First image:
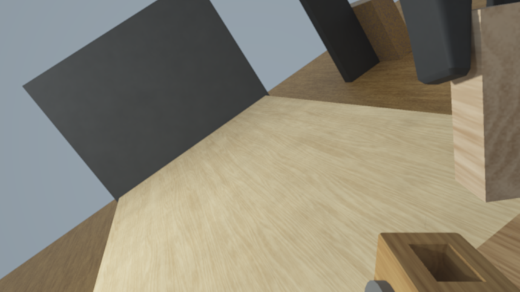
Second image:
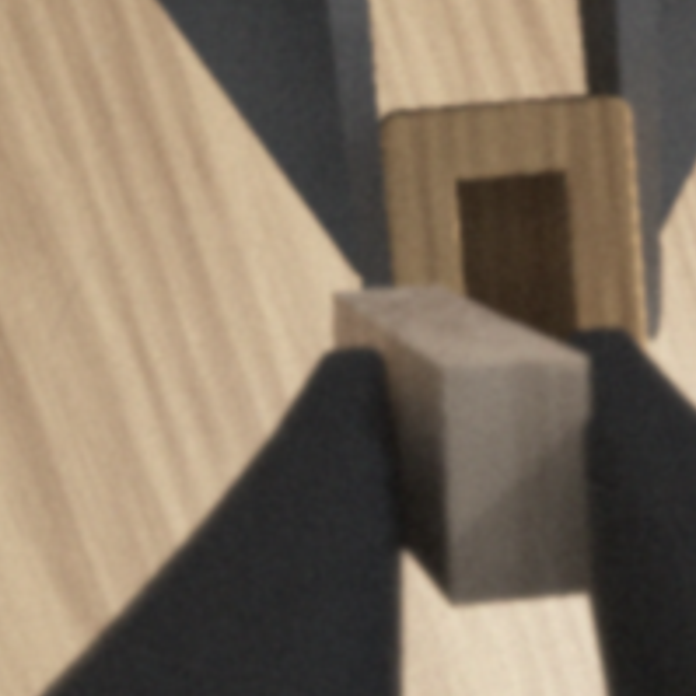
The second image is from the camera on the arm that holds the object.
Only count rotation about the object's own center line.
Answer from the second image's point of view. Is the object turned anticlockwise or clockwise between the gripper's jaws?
clockwise

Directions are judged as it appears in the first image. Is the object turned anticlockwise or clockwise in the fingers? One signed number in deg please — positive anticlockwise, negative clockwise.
-3

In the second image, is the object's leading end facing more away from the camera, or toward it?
away
